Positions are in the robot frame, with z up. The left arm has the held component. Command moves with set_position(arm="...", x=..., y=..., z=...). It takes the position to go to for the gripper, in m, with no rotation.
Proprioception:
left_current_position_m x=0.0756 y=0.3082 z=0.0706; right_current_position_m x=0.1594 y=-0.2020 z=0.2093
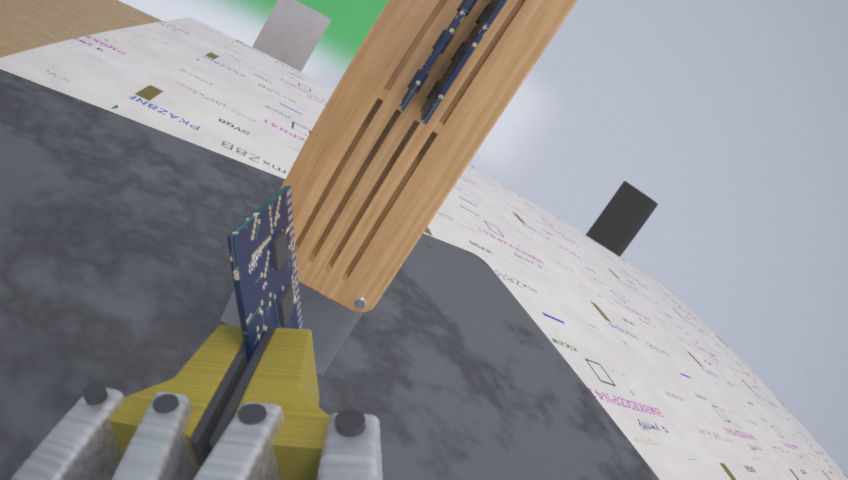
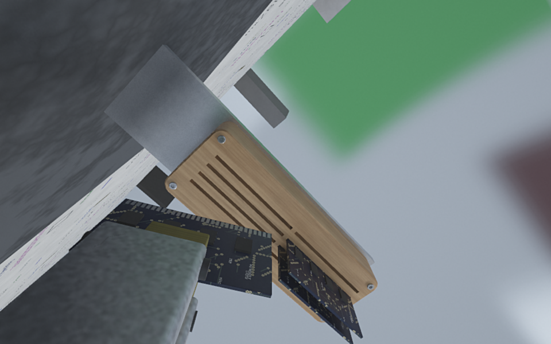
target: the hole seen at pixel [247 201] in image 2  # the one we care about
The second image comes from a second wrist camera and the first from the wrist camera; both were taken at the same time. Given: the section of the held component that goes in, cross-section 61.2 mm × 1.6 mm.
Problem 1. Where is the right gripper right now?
x=0.1594 y=-0.2020 z=0.2093

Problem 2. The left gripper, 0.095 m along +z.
set_position(arm="left", x=0.0756, y=0.3082, z=0.1656)
